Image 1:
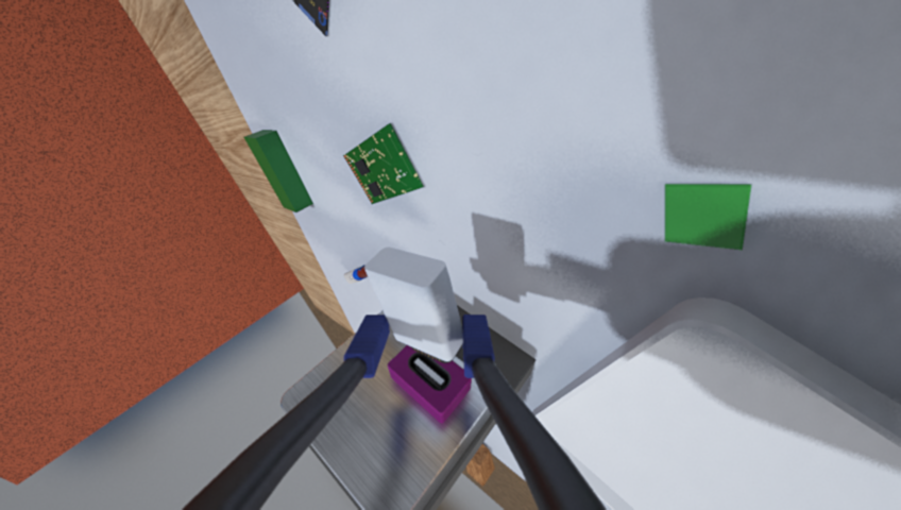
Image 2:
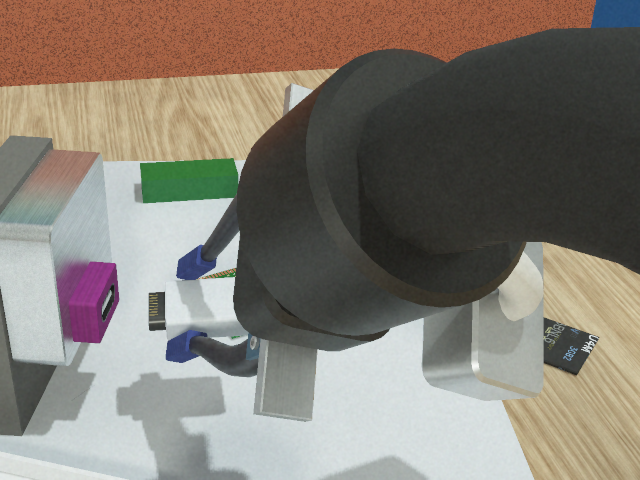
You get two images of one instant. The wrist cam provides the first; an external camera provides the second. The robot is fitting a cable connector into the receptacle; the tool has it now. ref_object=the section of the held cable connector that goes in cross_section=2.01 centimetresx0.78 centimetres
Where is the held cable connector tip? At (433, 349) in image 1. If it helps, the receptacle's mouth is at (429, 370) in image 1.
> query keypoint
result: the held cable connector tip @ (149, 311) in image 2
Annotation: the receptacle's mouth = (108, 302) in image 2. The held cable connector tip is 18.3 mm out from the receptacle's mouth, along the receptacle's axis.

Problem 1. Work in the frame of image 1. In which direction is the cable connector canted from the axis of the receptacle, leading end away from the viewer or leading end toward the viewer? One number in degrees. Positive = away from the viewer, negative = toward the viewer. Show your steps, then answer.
Leading end at (433, 349)
30 mm back along its center line: (415, 298)
If it were straight, that would be at (429, 306)
The difference has a component of 9.9 px away from the viewer
At about 2.35 px/mm, that's 9.9 / 2.35 = 4.2 mm
Its rear end leans asin(4.2 / 30) = 8° that way, so its leading end points toward the viewer
Answer: -8
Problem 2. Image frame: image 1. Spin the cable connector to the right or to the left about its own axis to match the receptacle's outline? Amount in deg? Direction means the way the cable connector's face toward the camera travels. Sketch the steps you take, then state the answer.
Across its leading end, its midline runs from (428, 356) to (438, 341)
Matched to the receptacle, that would run from (426, 356) to (439, 342)
So it's rolled about 10° to the right
Answer: Left, 10°
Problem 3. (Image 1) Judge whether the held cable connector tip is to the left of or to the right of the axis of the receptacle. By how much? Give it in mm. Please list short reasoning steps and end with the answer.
Leading end at (433, 349), receptacle at (429, 370)
Gap along the axis ≈ 18.3 mm
Pushed straight in, it lands at (435, 369)
Its miss has a component of 6.1 px to the right
Scale that way ≈ 2.26 px/mm
Offset = 6.1 / 2.26 = 2.7 mm
Answer: Right, 2.7 mm
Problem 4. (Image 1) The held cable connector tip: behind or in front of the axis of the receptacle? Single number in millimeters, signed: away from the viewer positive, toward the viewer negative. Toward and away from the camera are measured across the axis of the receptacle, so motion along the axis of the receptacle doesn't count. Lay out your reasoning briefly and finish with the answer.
Image 1: leading end at (433, 349), receptacle at (429, 370)
Image 2: leading end at (149, 311), receptacle at (108, 302)
Let g be the gap along the axis, d the offset away from image 1's camera, and s the offset to the right in image 1
s ≈ 2.7 mm
In image 1 it looks 7.9 mm out along the axis: 0.42 g + 0.91 d - 0.02 s = 7.9
In image 2 it looks 17.7 mm out along the axis: 0.97 g + 0.25 d - 0.03 s = 17.7
Solving: g = 18.2 mm, d = 0.3 mm
Answer: 0.3
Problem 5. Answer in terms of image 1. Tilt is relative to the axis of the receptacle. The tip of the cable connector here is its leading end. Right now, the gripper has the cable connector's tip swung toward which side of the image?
Right
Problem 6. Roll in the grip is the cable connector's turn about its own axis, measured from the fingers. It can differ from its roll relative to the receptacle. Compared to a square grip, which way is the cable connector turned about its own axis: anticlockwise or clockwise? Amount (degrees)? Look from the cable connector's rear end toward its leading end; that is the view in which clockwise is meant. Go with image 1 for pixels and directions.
Clockwise, 30°
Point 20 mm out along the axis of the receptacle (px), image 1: (426, 348)
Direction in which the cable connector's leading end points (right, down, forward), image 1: [0.17, 0.77, 0.62]
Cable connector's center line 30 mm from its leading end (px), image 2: (217, 307)
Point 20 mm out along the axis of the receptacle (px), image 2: (153, 305)
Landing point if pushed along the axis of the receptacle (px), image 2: (107, 308)
